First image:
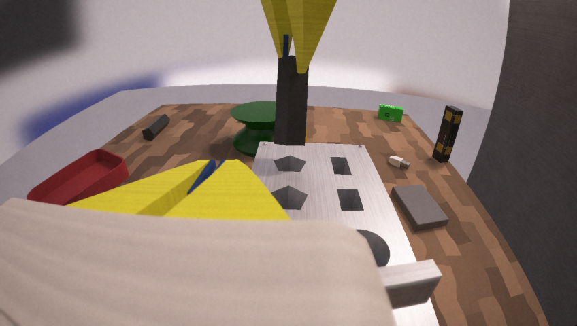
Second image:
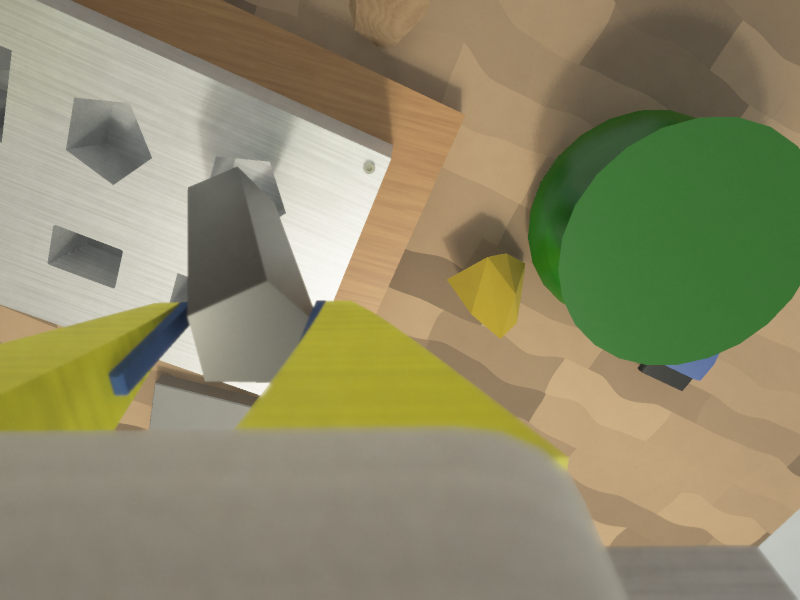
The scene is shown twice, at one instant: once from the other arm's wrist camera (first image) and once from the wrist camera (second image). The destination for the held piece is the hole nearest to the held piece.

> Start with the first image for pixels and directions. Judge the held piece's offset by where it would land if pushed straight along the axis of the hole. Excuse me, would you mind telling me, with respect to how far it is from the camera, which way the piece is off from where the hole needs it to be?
Too far from the camera
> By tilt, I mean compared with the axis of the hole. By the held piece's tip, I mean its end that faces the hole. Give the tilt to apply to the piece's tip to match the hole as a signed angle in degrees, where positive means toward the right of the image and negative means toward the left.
+2°
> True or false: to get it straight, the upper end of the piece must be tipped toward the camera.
True
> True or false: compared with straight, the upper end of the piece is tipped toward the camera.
False
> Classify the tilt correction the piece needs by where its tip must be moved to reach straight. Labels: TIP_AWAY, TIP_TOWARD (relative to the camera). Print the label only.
TIP_AWAY
